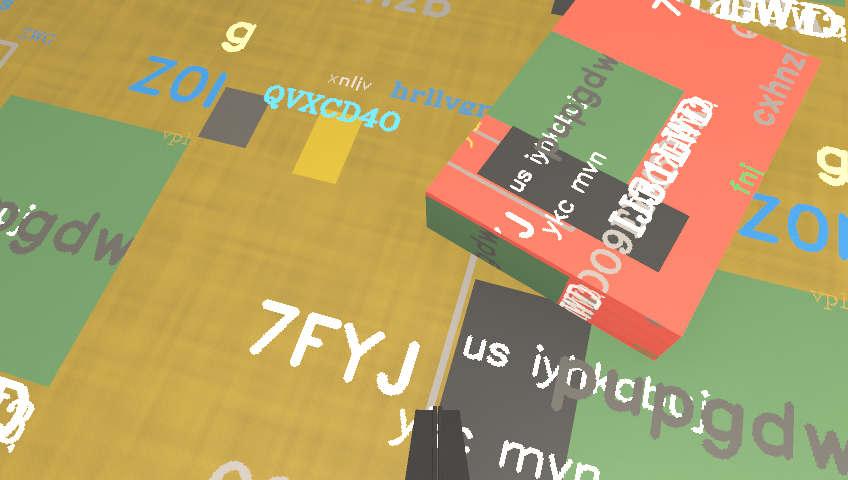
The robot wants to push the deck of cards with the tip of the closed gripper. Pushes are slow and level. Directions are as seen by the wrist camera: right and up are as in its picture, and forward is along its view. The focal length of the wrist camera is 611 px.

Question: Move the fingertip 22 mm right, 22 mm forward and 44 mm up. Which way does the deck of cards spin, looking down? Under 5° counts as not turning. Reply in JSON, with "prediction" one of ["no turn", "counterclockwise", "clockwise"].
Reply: {"prediction": "clockwise"}

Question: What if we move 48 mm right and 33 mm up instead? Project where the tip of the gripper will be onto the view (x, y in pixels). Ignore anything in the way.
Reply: [680, 258]

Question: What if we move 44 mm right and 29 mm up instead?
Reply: [661, 281]
